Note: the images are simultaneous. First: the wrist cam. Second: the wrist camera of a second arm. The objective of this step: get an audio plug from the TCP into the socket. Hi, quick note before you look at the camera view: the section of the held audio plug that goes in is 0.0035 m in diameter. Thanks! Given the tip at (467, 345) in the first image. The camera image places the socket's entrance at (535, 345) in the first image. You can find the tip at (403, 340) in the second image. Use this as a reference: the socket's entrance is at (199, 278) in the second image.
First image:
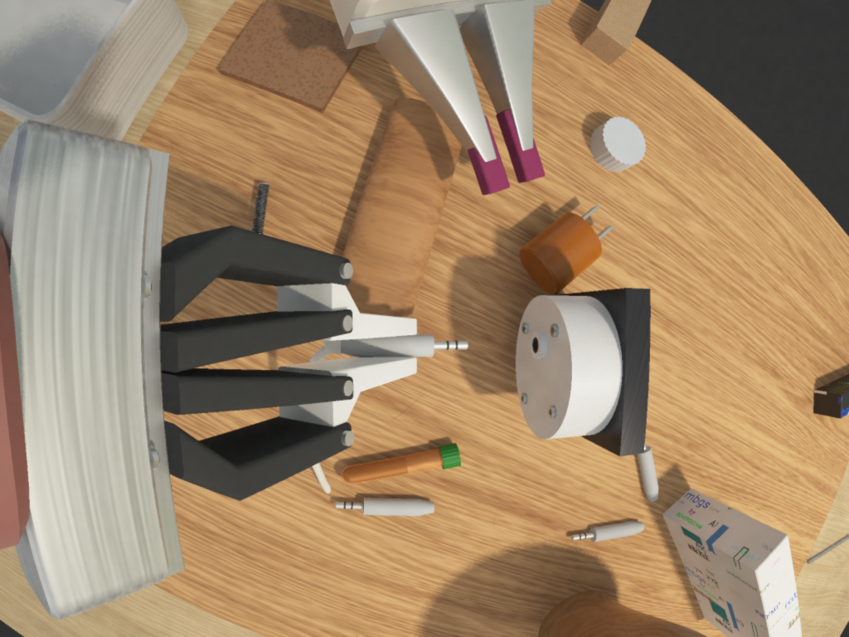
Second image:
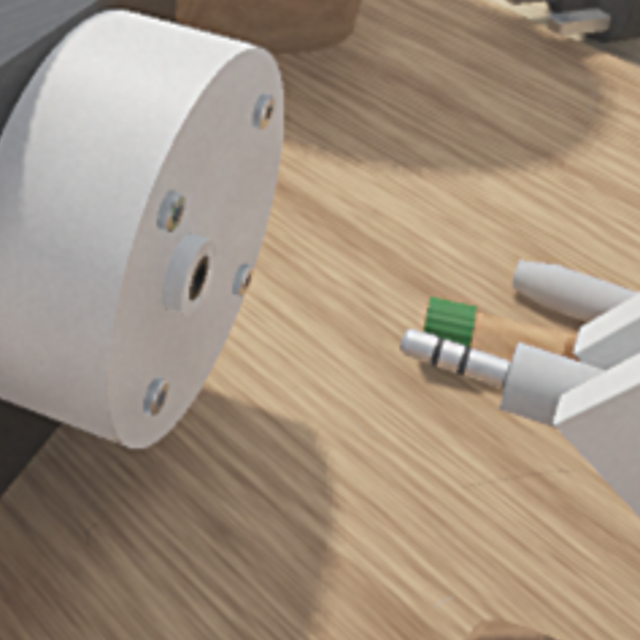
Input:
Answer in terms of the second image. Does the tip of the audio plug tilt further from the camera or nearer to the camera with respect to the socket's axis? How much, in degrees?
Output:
0°
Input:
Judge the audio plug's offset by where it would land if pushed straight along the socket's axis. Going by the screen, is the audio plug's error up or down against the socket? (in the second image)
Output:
The error is up on the screen.
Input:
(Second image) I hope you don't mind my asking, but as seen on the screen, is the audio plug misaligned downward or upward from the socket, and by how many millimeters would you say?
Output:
Upward, 0.7 mm
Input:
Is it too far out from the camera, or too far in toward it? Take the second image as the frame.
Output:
Too far in toward the camera, 1.3 mm.
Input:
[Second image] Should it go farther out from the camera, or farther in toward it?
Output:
Farther out from the camera, 1.3 mm.
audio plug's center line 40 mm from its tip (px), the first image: (364, 345)
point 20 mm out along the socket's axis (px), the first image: (489, 346)
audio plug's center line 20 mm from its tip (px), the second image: (556, 391)
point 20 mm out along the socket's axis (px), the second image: (336, 323)
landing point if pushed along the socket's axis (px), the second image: (198, 272)
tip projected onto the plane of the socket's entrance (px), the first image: (536, 344)
